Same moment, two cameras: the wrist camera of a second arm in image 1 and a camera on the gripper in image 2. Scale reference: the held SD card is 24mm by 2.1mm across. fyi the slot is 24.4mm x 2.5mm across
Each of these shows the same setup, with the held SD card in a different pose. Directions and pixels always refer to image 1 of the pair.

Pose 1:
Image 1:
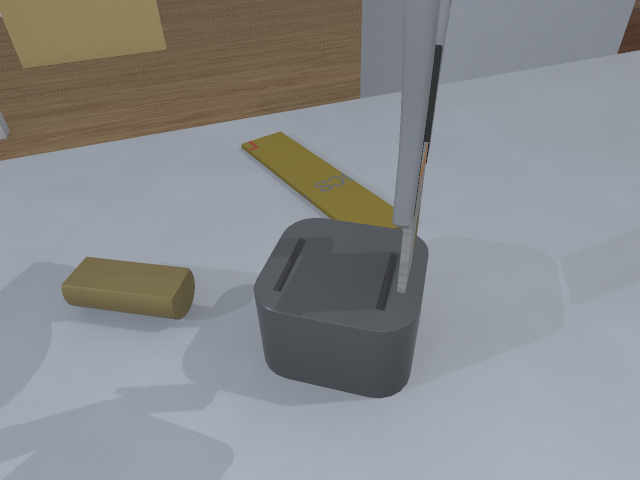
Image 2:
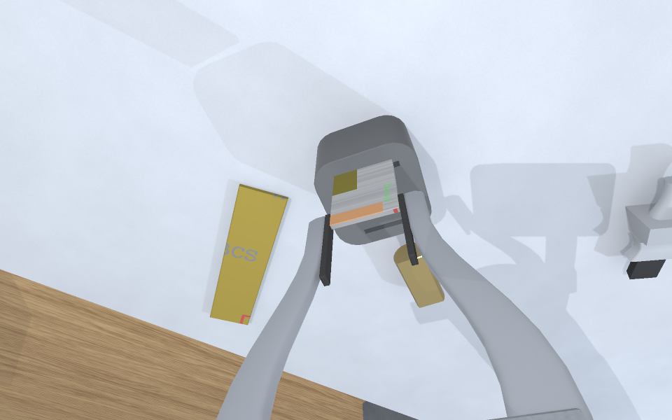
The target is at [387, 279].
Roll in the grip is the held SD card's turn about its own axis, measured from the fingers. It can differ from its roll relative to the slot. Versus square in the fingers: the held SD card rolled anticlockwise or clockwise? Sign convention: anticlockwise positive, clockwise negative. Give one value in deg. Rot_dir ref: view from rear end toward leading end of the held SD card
0

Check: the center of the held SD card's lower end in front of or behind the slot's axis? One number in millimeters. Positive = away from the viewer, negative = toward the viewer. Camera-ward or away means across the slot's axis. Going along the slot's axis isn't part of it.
1.6

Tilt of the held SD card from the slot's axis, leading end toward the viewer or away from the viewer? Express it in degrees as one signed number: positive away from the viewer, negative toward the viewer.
-2

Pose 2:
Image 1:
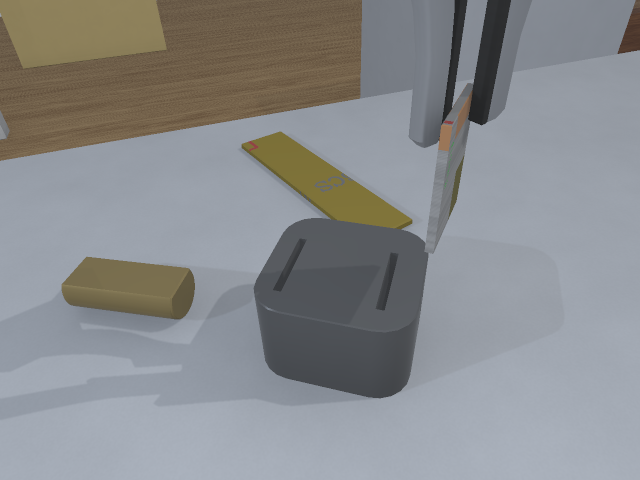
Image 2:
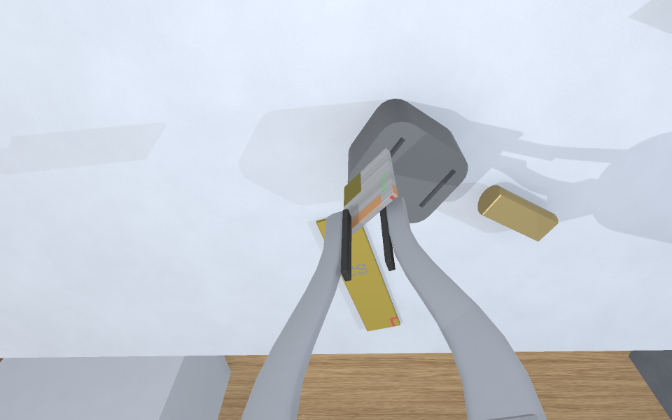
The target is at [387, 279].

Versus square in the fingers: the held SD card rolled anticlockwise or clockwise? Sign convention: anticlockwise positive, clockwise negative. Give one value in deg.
29

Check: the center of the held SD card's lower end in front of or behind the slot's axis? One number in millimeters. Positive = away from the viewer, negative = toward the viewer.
-1.1

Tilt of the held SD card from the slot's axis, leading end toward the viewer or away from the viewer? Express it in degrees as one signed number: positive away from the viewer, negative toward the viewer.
0

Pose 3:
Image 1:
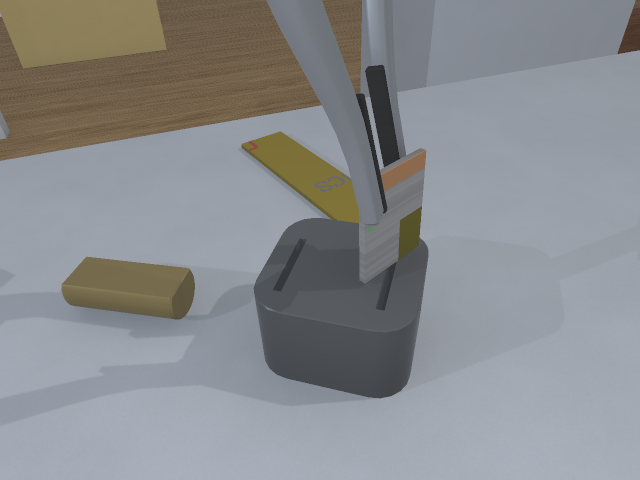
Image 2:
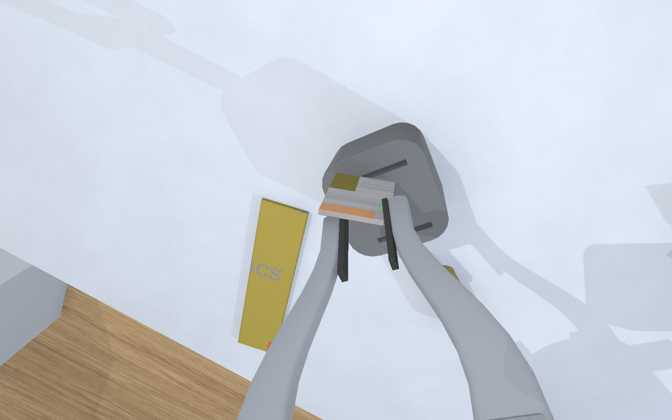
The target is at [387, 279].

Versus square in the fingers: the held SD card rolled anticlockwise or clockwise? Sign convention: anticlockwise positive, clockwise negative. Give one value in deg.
-25

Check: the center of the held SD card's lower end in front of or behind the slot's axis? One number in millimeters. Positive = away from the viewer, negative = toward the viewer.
5.6

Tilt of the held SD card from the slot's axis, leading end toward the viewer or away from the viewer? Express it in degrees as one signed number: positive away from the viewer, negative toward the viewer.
-2

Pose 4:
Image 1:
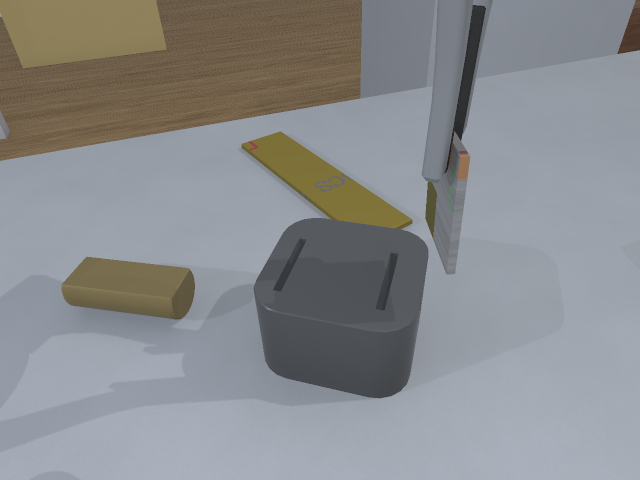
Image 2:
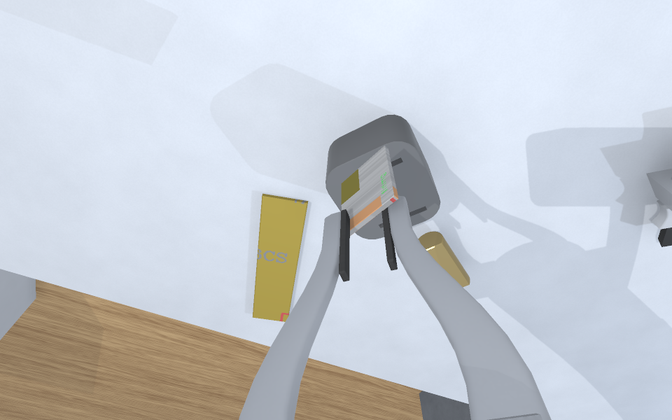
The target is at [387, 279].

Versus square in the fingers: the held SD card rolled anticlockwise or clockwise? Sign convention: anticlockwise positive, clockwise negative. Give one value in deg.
27

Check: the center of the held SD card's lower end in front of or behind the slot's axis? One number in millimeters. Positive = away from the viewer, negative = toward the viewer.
-0.1

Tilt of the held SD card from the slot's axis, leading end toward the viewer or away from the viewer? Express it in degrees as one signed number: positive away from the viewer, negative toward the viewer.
0

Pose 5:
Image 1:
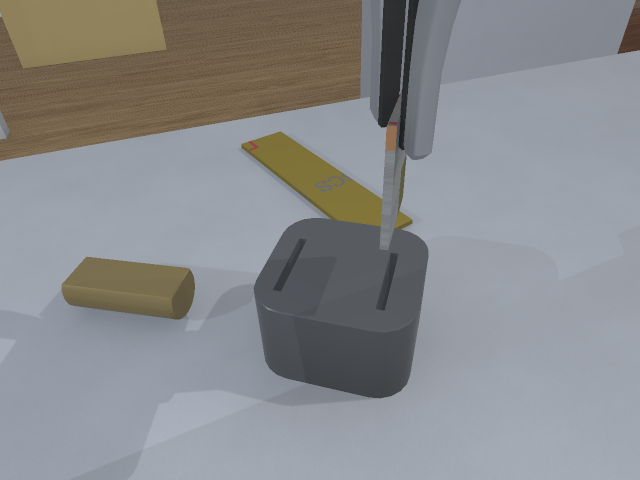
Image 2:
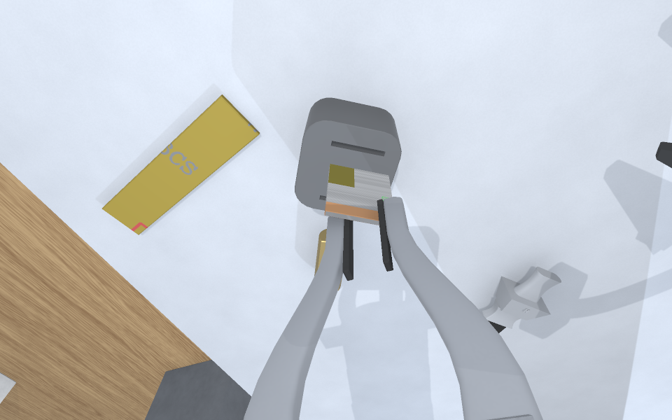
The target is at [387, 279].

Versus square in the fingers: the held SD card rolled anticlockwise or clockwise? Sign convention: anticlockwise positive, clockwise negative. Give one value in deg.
-32

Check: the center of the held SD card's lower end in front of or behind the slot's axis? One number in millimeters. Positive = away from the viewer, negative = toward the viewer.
0.0

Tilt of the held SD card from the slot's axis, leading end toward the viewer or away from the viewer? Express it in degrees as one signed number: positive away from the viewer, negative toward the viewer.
0
